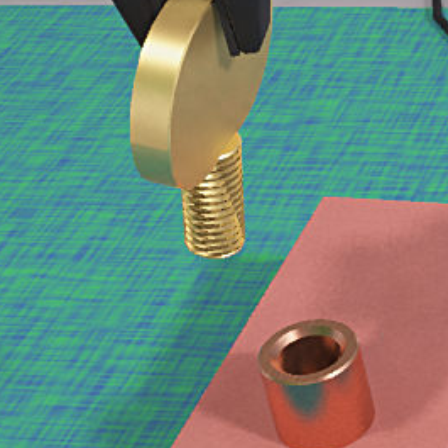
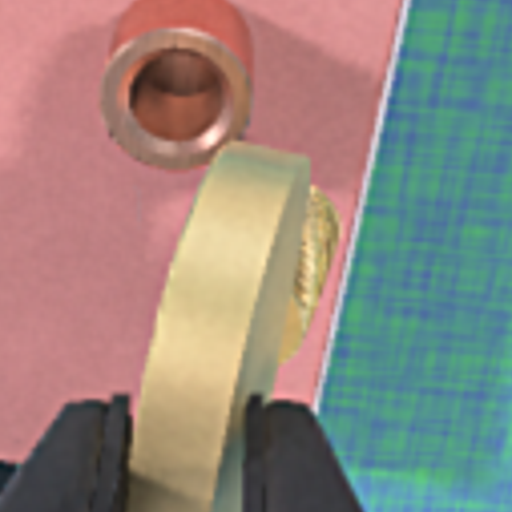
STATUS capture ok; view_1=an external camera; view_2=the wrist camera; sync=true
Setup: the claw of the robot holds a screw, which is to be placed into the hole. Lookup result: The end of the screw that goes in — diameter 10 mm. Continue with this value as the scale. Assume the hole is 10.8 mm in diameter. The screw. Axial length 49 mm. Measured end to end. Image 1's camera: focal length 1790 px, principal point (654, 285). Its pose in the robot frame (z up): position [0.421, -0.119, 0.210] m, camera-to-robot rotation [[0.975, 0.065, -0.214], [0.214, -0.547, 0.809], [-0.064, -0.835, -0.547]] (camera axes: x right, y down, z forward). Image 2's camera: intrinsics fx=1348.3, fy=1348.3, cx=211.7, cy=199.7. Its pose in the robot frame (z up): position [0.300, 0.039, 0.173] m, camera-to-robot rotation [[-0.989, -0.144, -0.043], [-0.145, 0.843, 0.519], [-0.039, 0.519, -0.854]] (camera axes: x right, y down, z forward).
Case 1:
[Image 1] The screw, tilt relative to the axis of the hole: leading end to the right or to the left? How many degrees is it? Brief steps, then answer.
Leading end at (215, 241)
30 mm back along its center line: (207, 94)
If it were straight, that would be at (171, 85)
The difference has a component of 32.9 px to the right
At about 6.59 px/mm, that's 32.9 / 6.59 = 5.0 mm
Its tail end leans asin(5.0 / 30) = 10° that way, so its leading end points to the left
=> Left, 10°
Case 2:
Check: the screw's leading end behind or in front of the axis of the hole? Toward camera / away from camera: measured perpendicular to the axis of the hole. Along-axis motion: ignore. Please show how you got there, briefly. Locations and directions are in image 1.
Image 1: leading end at (215, 241), hole at (307, 350)
Image 2: leading end at (293, 224), hole at (175, 102)
Let g be the gap along the axis, d the offset away from image 1's camera, and s the offset to the right in image 1
s ≈ -10.0 mm
In image 1 it looks 21.3 mm out along the axis: 0.79 g + 0.61 d + 0.01 s = 21.3
In image 2 it looks 13.3 mm across the axis (right is positive): 0.5 d - 0.87 s = 13.3
Solving: g = 20.0 mm, d = 9.2 mm
=> Behind
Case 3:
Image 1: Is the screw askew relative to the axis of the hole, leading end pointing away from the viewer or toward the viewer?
Away
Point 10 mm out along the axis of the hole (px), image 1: (296, 303)
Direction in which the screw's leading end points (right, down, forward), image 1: [-0.12, 0.74, 0.66]
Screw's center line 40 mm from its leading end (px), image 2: (197, 443)
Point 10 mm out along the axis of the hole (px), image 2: (170, 139)
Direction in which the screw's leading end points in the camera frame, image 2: [0.23, -0.39, 0.89]
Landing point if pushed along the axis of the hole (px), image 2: (288, 142)
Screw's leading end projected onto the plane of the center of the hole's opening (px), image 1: (241, 333)
